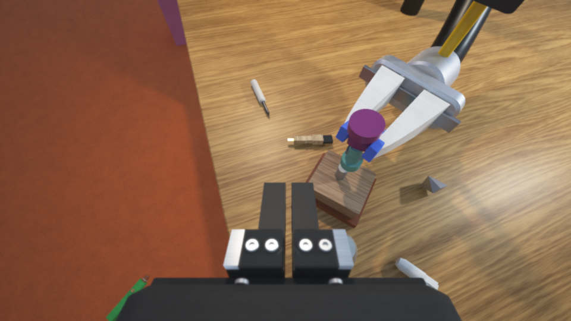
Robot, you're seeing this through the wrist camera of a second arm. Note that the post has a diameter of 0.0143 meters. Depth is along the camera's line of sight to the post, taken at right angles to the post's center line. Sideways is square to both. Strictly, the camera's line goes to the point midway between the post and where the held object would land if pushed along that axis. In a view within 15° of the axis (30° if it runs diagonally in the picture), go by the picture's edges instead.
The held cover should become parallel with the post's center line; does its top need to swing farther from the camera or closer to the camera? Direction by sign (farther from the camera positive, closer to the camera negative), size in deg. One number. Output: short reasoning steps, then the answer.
If it were straight, the held cover would be seen about 35° from end-on
It's seen about 28° from end-on
Its top leans 35 - 28 = 7° closer to the camera, so its lower end points farther from the camera
=> 7
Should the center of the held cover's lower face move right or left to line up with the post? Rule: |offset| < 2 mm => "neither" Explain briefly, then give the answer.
Lower end at [350, 163], post at [344, 167]
Gap along the axis ≈ 15.5 mm
Pushed straight on, it lands at [346, 169]
Its miss has a component of 3.0 px right
Scale that way ≈ 0.82 px/mm
Offset = 3.0 / 0.82 = 3.7 mm
=> left
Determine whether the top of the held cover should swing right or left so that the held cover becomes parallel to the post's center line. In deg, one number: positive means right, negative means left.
4
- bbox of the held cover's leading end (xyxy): [340, 154, 360, 172]
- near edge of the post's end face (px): [341, 172]
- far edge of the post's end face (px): [346, 163]
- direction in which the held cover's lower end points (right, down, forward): [0.08, 0.44, 0.90]
